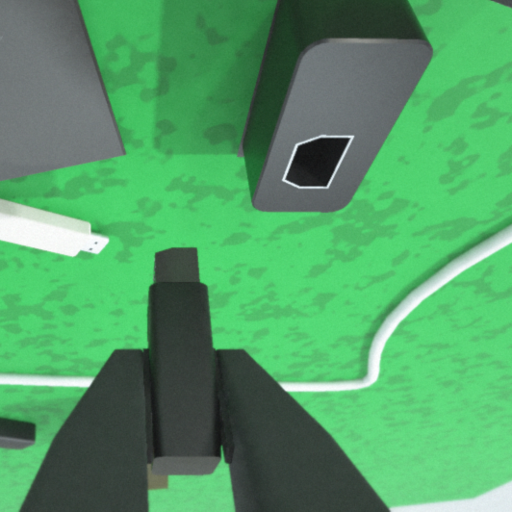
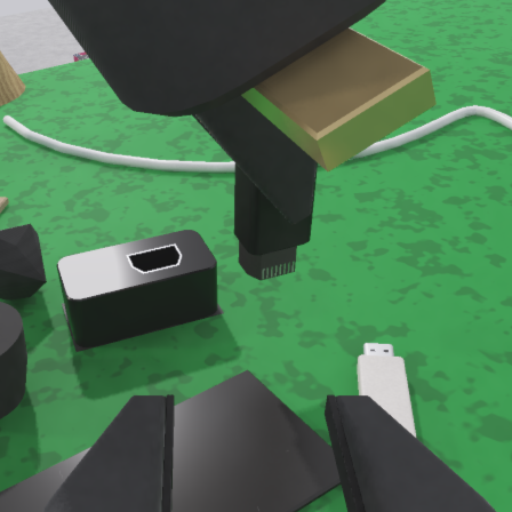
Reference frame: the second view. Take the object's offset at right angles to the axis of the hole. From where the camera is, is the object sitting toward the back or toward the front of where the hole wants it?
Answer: front

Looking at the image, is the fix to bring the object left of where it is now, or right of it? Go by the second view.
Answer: The fix is to bring it left.
